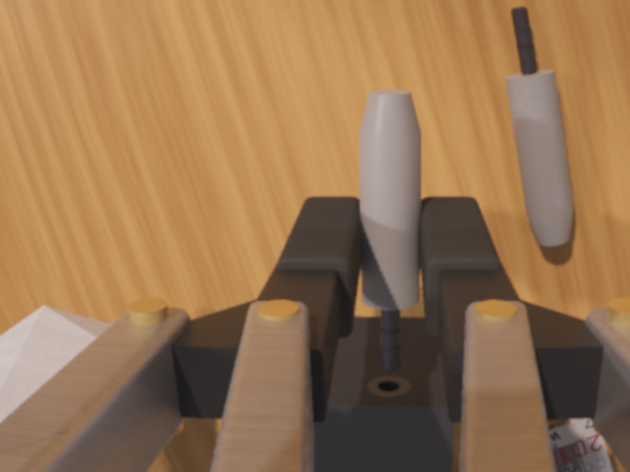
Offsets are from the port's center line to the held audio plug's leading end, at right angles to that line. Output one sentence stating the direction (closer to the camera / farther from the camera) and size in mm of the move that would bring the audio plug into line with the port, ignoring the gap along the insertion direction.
Move it 1.8 mm farther from the camera.

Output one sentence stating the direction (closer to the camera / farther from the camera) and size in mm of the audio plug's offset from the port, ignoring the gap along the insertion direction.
The audio plug is 1.8 mm closer to the camera.

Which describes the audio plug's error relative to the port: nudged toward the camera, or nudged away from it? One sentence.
It's nudged toward the camera.
